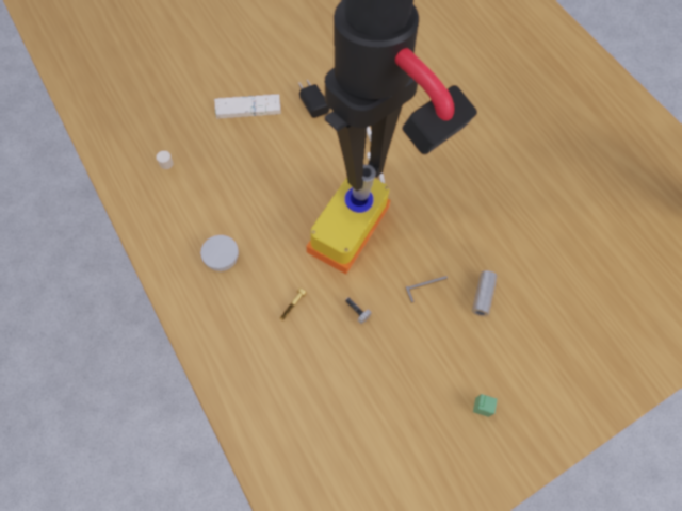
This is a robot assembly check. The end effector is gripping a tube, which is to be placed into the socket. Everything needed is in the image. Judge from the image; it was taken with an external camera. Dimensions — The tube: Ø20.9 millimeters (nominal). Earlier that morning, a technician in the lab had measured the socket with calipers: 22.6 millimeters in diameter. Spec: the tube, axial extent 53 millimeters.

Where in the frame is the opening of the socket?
[359, 198]

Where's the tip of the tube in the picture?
[361, 192]

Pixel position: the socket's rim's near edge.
[358, 206]

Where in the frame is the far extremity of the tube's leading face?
[362, 184]

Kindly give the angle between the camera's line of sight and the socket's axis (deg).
31.6°

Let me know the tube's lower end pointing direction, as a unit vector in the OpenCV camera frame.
[-0.07, 0.28, 0.96]

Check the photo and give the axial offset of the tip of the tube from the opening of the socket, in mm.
8 mm

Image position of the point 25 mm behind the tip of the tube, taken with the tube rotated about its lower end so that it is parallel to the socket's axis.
[362, 180]

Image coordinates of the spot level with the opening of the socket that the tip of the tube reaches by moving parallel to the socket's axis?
[360, 195]

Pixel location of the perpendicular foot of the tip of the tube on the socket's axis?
[359, 194]

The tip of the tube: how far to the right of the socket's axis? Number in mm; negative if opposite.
1

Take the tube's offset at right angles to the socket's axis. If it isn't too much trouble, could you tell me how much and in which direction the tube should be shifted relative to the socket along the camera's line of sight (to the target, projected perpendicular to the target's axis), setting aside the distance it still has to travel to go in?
4 mm toward the camera

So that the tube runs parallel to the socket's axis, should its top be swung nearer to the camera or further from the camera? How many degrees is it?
further, 7.3°

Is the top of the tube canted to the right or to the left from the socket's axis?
right

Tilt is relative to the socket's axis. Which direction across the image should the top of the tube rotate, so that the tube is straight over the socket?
Left
